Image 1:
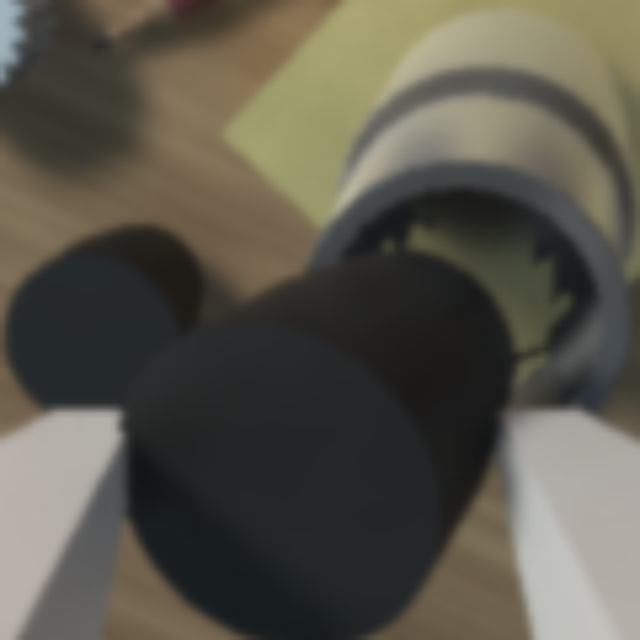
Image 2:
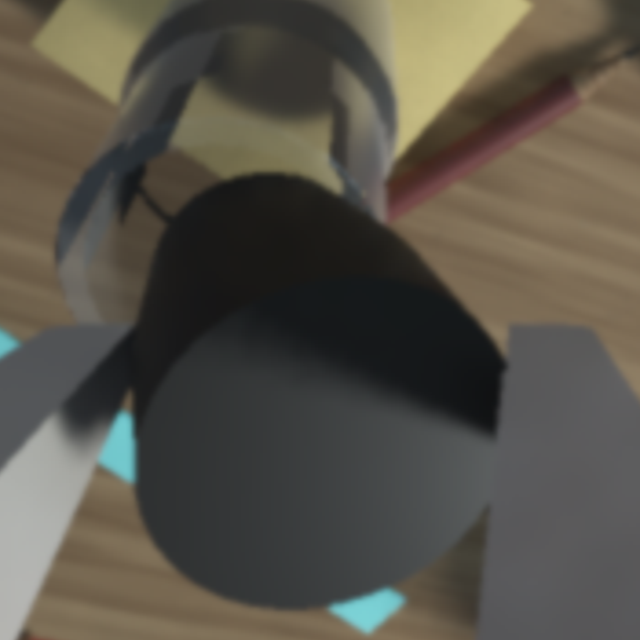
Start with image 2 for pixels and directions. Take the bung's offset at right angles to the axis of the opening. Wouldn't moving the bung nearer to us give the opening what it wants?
No
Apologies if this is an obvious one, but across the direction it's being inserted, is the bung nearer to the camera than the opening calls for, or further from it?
nearer
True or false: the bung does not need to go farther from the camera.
False
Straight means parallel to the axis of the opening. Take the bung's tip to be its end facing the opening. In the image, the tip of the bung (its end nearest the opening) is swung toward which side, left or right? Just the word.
left
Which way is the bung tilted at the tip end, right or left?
Left
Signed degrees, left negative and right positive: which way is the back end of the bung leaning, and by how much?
+13°
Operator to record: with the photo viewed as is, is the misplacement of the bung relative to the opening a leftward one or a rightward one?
Rightward
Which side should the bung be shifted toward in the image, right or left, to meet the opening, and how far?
Left, 5 mm
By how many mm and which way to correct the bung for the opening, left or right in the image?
5 mm left
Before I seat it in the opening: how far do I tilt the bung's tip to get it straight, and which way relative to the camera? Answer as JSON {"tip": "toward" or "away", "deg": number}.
{"tip": "toward", "deg": 6}
